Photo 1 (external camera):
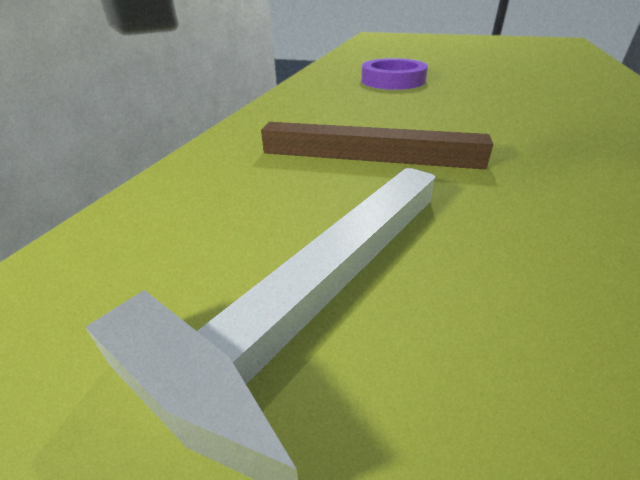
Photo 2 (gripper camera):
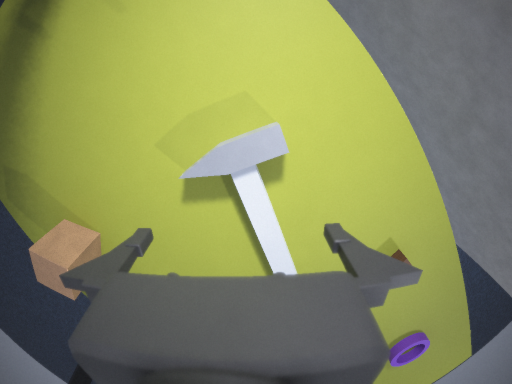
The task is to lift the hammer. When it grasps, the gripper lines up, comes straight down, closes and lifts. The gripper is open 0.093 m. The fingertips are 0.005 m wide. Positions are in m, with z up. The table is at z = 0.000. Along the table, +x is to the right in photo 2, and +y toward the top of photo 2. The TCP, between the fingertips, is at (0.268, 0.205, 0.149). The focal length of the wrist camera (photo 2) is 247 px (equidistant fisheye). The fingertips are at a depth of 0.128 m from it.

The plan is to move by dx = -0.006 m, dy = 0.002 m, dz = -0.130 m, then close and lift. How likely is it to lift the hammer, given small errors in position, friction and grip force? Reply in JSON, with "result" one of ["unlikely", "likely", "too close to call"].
{"result": "too close to call"}
